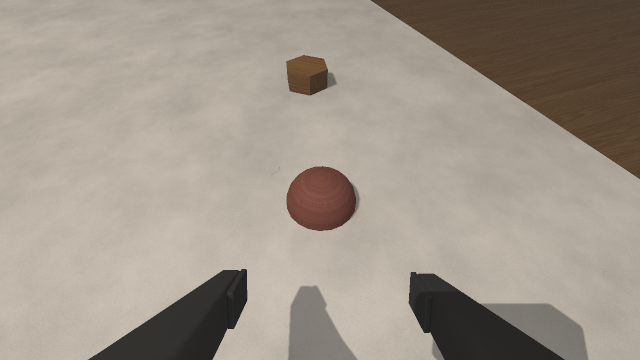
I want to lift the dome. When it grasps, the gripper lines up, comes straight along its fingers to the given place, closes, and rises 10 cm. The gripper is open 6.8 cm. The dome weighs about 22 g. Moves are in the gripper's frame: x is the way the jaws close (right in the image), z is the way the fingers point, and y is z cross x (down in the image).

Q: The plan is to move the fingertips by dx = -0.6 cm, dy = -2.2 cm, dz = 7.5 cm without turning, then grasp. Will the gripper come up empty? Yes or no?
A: Yes

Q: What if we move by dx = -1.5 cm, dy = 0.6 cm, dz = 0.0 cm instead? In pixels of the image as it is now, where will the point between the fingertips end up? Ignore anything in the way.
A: (291, 298)

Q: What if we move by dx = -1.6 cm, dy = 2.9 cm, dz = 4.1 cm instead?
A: (298, 295)

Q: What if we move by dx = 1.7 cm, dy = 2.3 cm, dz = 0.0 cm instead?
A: (367, 335)

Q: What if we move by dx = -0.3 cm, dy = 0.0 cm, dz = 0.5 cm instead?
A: (320, 280)

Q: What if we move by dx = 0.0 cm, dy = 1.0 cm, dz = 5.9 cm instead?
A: (326, 253)

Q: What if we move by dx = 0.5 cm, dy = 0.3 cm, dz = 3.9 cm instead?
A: (336, 255)
